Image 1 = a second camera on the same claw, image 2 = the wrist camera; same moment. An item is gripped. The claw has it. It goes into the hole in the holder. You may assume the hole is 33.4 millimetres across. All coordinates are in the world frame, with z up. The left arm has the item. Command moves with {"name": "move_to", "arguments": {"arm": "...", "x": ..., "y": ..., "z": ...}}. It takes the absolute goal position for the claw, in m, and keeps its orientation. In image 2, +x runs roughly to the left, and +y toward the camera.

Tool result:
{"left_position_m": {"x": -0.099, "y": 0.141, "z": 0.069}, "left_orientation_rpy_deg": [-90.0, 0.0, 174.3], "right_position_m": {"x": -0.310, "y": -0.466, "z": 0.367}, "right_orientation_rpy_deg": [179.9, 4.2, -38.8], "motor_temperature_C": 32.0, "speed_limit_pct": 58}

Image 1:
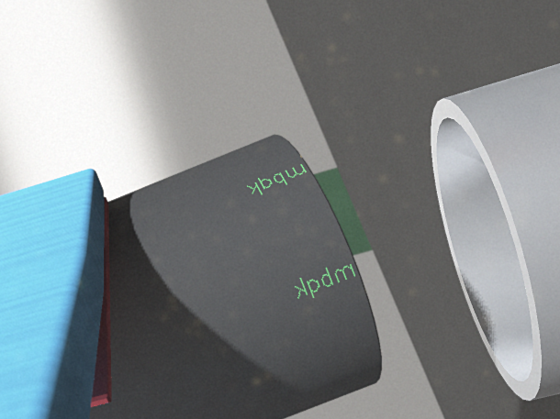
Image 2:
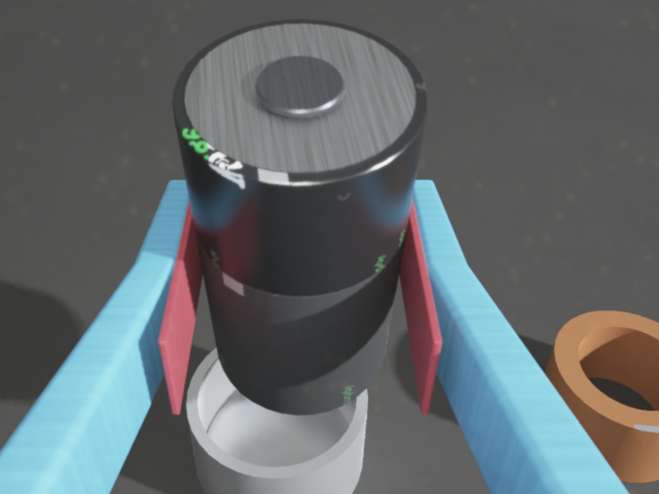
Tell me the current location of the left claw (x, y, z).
{"x": -0.099, "y": 0.141, "z": 0.069}

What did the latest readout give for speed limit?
58%

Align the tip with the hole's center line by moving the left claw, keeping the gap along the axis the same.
{"name": "move_to", "arguments": {"arm": "left", "x": -0.094, "y": 0.140, "z": 0.069}}
